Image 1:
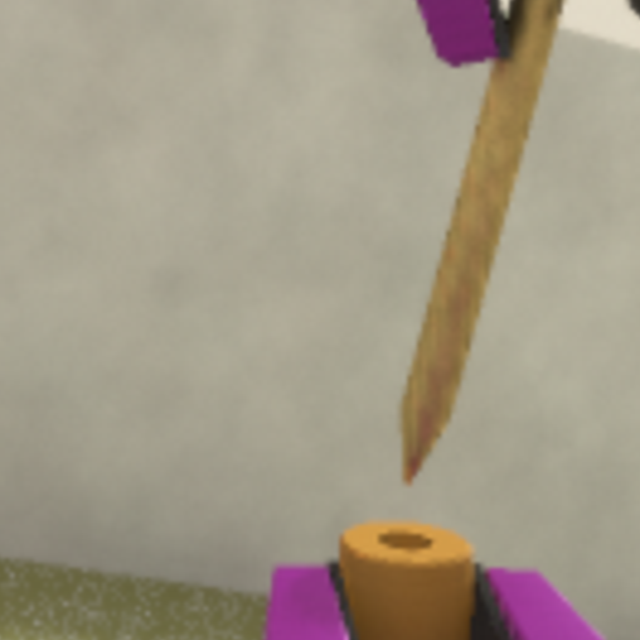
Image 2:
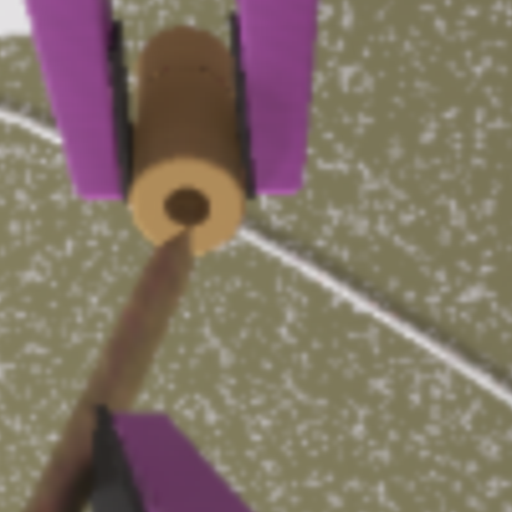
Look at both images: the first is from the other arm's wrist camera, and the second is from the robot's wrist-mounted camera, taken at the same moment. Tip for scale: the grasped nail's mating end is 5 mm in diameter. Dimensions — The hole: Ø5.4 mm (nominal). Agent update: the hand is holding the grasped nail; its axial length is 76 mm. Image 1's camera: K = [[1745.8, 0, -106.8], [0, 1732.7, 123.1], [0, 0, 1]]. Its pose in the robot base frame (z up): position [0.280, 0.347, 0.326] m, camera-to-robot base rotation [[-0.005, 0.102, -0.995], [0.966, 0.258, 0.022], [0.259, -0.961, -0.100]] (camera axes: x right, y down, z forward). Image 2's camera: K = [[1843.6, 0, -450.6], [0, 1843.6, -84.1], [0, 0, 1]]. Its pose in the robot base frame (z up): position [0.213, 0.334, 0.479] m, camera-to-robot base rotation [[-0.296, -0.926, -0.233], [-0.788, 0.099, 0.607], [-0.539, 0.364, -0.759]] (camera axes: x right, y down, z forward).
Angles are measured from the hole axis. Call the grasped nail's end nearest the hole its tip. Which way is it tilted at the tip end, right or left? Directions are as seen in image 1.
left

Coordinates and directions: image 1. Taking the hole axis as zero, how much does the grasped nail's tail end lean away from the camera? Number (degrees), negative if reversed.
+5
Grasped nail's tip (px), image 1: [406, 483]
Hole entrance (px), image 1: [405, 540]
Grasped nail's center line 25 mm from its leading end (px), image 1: [469, 249]
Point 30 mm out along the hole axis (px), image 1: [409, 254]
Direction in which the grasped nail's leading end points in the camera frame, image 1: [-0.23, 0.97, 0.08]
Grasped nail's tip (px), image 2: [188, 230]
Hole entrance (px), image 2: [187, 207]
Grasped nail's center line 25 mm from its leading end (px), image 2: [131, 348]
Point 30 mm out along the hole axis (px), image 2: [190, 337]
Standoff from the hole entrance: 6 mm
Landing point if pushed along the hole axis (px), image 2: [187, 206]
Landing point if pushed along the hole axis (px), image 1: [405, 541]

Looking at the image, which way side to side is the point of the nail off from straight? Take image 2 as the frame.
Right

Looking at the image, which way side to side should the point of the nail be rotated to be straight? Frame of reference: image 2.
Left

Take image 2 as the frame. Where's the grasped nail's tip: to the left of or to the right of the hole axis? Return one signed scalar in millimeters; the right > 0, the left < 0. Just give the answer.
0

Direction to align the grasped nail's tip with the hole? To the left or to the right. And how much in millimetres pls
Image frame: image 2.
0 mm
